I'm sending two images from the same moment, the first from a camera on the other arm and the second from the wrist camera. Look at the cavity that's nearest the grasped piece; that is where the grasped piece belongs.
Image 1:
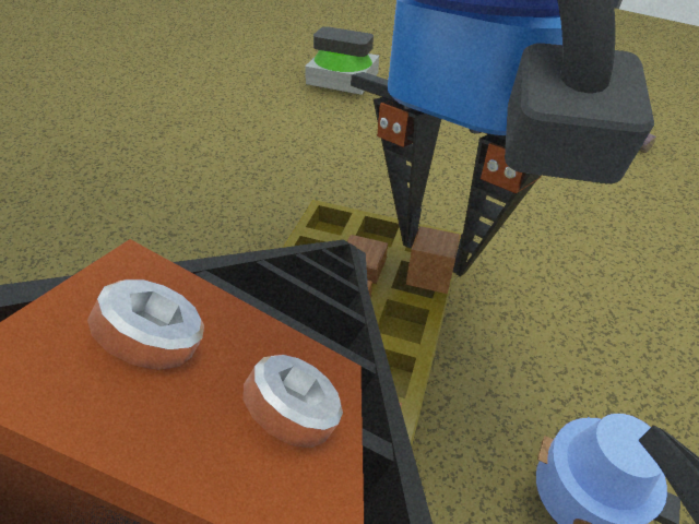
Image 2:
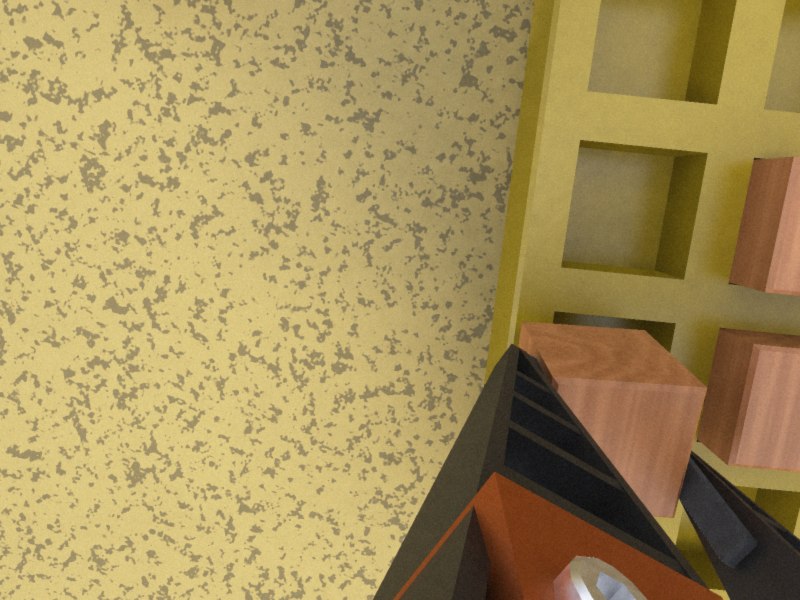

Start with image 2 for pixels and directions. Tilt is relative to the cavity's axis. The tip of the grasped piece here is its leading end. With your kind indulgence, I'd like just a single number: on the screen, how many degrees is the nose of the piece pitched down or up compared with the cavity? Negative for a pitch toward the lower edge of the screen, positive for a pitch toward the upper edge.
+7°
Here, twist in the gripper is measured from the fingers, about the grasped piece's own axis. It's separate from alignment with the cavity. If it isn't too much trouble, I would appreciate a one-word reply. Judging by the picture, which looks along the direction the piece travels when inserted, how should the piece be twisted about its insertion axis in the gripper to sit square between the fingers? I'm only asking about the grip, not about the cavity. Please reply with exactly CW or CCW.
CW
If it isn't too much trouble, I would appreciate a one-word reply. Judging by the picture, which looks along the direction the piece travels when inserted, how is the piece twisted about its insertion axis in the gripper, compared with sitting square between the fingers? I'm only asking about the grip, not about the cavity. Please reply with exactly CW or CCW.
CCW
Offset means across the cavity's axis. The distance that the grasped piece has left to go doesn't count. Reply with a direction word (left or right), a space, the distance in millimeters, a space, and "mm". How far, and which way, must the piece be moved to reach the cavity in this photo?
right 7.1 mm
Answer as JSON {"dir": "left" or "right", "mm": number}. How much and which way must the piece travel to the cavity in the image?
{"dir": "right", "mm": 7.1}
